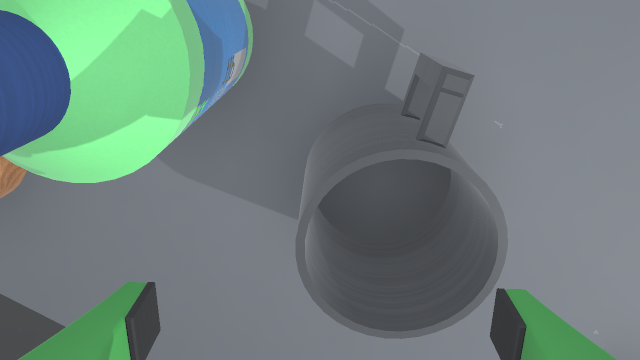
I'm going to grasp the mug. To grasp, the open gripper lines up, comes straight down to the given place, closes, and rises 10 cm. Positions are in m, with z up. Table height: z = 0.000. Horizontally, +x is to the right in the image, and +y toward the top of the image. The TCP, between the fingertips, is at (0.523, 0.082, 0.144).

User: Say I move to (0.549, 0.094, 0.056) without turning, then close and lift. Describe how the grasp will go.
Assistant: It's held firmly, and lifts cleanly.

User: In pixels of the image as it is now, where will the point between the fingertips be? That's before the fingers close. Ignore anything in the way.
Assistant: (390, 153)
